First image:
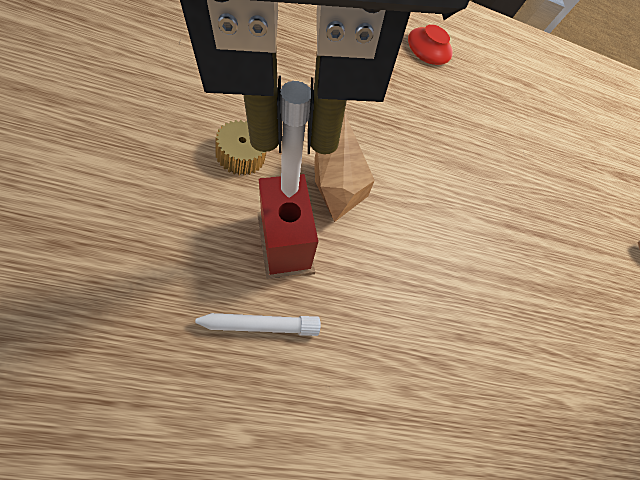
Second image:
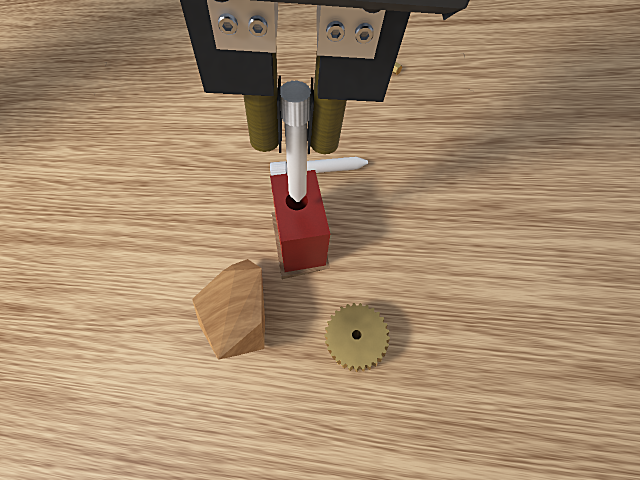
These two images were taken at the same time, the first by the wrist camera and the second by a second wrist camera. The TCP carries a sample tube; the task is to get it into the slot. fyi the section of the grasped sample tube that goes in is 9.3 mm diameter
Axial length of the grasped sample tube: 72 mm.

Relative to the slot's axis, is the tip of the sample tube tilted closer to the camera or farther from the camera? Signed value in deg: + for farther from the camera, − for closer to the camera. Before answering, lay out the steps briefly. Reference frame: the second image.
Tip at (297, 200)
50 mm back along its center line: (296, 134)
If it were straight, that would be at (296, 134)
The difference has a component of 0.0 px closer to the camera
At about 1.81 px/mm, that's 0.0 / 1.81 = 0.0 mm
Its rear end leans asin(0.0 / 50) = 0° that way
Answer: 0
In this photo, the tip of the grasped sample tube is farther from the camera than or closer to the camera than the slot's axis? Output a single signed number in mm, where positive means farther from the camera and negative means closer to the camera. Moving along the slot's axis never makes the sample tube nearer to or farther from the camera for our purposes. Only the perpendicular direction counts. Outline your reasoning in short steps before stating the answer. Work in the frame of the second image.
The second image: tip at (297, 200), slot at (296, 200)
The first image: tip at (289, 195), slot at (289, 212)
Let g be the gap along the axis, d the offset away from the second image's camera, and s the offset to the right in the second image
s ≈ 0.6 mm
In the second image it looks 0.2 mm out along the axis: 0.55 g + 0.84 d = 0.2
In the first image it looks 9.0 mm out along the axis: 0.48 g - 0.88 d - 0.07 s = 9.0
Solving: g = 8.8 mm, d = -5.5 mm
Answer: -5.5
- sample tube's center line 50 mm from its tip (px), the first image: (293, 133)
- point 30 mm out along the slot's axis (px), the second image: (295, 167)
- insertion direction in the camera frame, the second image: [-0.04, 0.45, 0.89]
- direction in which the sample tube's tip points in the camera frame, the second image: [-0.04, 0.45, 0.89]
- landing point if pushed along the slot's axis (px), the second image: (298, 208)
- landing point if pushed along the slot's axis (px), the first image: (288, 203)
